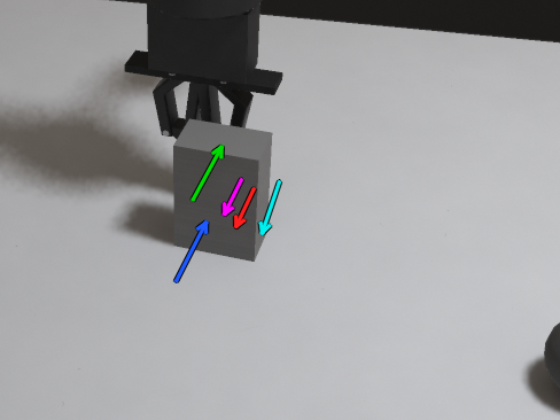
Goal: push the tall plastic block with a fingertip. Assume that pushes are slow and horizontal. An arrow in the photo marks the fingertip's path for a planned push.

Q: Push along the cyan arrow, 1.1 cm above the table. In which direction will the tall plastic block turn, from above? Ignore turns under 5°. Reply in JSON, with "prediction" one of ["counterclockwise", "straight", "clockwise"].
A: {"prediction": "clockwise"}
